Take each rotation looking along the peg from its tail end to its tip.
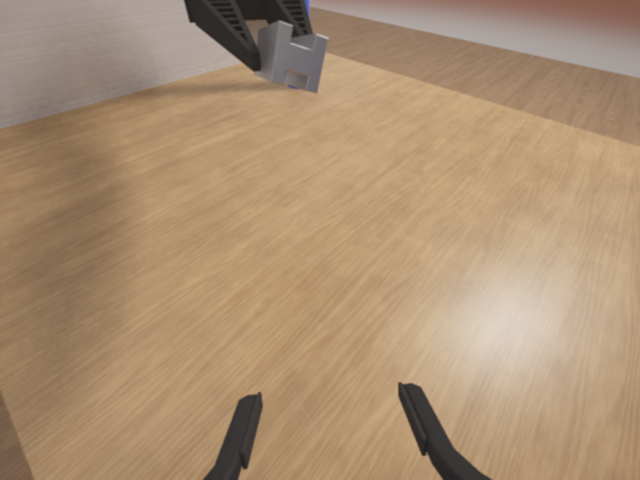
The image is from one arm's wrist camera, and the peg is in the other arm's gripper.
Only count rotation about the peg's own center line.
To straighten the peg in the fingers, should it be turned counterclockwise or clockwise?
clockwise
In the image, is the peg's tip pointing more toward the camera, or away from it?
toward
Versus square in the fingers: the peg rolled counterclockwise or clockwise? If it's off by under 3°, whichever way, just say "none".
counterclockwise
